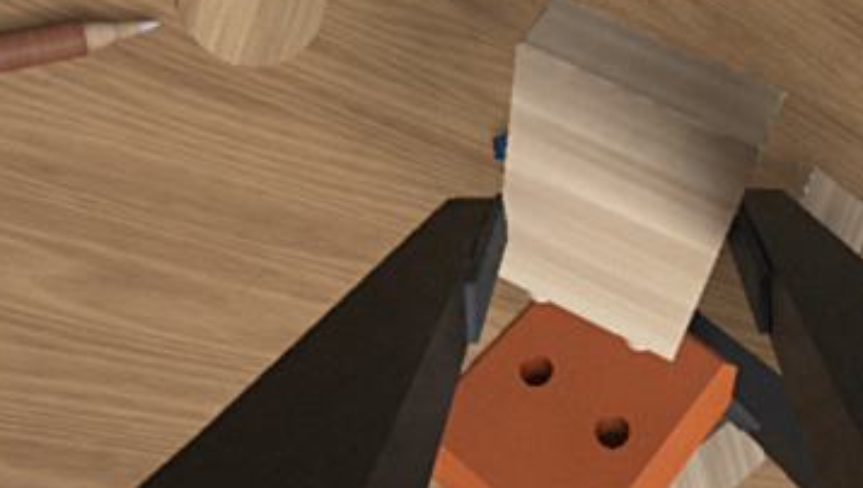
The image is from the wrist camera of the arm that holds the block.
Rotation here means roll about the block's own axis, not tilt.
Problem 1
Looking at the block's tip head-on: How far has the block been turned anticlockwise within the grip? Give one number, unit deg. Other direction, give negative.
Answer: 25.8
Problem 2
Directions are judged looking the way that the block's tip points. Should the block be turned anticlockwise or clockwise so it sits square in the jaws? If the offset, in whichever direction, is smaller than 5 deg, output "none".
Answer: Anticlockwise
